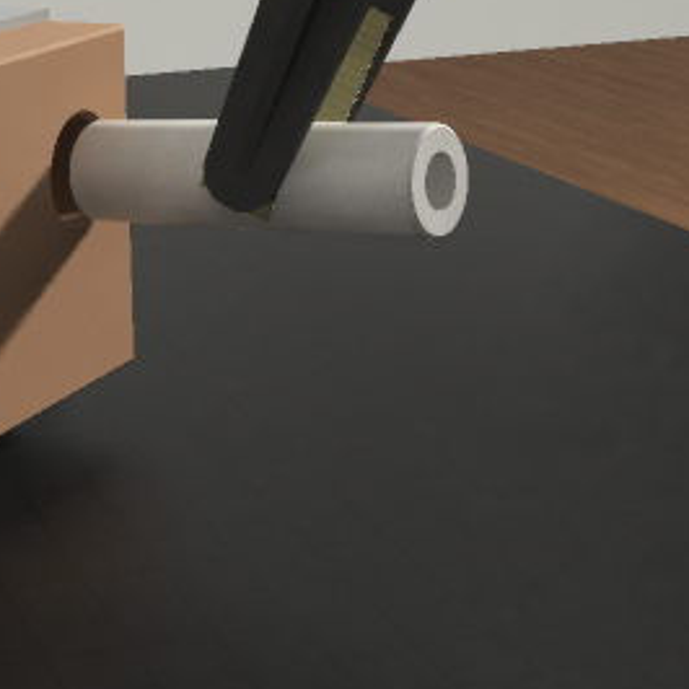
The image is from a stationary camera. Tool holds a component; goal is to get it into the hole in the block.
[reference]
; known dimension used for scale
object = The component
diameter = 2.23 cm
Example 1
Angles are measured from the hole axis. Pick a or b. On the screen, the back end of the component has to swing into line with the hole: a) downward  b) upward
a
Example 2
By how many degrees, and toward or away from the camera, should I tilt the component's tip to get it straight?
10 degrees, toward the camera.
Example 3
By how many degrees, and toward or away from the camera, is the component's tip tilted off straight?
10 degrees, away from the camera.
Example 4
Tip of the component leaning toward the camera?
No
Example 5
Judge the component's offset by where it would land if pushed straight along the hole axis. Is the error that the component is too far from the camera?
Yes
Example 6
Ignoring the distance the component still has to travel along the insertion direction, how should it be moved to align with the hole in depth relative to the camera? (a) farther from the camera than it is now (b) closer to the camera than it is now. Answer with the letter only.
b
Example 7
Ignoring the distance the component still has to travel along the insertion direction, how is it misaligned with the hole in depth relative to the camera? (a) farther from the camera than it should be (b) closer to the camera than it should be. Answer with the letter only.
a
